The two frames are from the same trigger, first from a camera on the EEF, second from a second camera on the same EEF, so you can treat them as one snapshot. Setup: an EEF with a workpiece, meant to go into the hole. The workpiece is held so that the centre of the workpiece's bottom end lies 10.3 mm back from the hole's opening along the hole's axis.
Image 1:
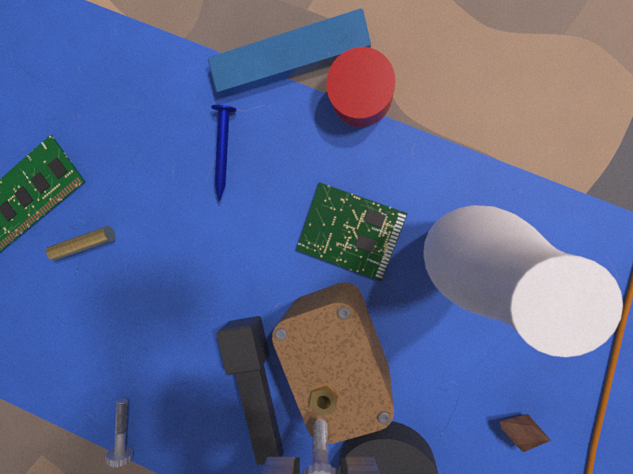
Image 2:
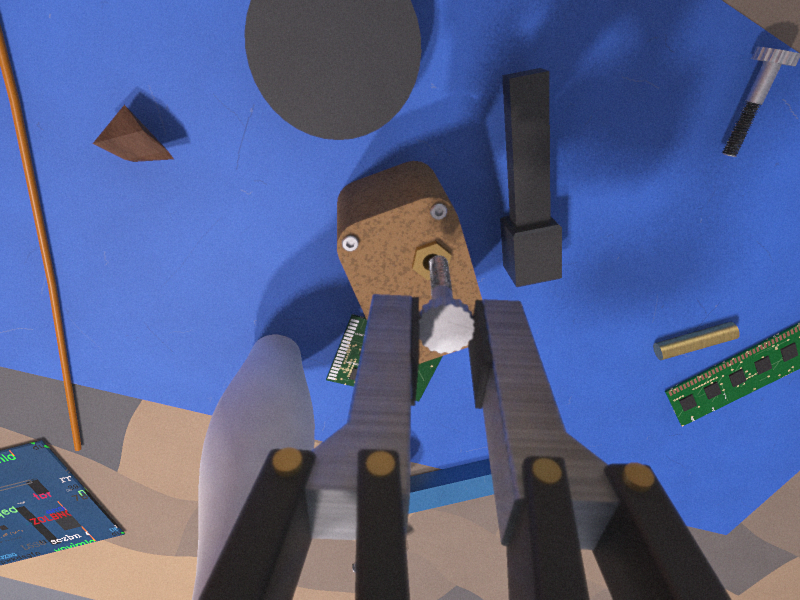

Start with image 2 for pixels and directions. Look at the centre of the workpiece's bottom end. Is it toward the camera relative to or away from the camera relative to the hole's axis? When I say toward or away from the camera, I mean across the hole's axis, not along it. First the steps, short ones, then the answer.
Image 2: tip at (438, 263), hole at (432, 262)
Image 1: tip at (320, 425), hole at (323, 402)
Let g be the gap along the axis, d the offset away from image 2's camera, and s the offset to the right in image 2
s ≈ 1.9 mm
In image 2 it looks 1.0 mm out along the axis: 0.47 g + 0.88 d - 0.01 s = 1.0
In image 1 it looks 9.0 mm out along the axis: 0.49 g - 0.72 d + 0.5 s = 9.0
Solving: g = 10.2 mm, d = -4.3 mm
Answer: toward
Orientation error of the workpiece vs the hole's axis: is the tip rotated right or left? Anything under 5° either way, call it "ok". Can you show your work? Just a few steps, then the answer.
Tip at (438, 263)
30 mm back along its center line: (443, 314)
If it were straight, that would be at (458, 314)
The difference has a component of 13.2 px left
At about 3.88 px/mm, that's 13.2 / 3.88 = 3.4 mm
Its back end leans asin(3.4 / 30) = 7° that way, so its tip points right
Answer: right
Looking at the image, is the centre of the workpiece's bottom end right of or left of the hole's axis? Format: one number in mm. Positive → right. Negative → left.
1.9
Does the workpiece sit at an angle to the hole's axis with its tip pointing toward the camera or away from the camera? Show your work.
If it were straight, the workpiece would be seen about 28° from end-on
It's seen about 26° from end-on
Its back end leans 28 - 26 = 2° toward the camera, so its tip points away from the camera
Answer: away
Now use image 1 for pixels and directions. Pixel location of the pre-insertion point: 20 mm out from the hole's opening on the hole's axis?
(317, 428)
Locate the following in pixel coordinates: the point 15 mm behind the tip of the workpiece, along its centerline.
(320, 447)
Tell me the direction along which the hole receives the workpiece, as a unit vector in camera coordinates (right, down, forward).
[0.13, -0.12, 0.99]
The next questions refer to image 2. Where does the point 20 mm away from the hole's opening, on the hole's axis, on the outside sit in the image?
(442, 292)
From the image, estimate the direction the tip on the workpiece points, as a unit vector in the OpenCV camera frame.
[0.01, -0.51, 0.86]
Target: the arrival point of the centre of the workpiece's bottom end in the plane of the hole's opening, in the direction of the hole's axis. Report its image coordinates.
(433, 249)
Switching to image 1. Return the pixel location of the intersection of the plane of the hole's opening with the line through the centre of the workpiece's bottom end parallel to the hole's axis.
(323, 412)
